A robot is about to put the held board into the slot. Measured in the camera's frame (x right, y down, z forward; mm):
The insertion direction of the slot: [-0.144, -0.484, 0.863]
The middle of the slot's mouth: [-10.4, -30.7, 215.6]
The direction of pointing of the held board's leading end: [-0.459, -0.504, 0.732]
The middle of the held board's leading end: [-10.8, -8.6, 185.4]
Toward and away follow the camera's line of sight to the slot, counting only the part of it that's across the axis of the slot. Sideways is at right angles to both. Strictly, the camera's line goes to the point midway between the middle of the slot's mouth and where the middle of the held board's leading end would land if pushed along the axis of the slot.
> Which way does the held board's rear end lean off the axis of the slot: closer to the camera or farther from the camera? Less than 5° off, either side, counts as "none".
farther

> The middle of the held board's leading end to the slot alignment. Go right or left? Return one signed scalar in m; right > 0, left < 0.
0.007

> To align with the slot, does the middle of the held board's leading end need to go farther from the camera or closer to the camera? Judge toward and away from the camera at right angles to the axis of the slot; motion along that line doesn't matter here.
closer

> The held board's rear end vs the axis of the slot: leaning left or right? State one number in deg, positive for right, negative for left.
18
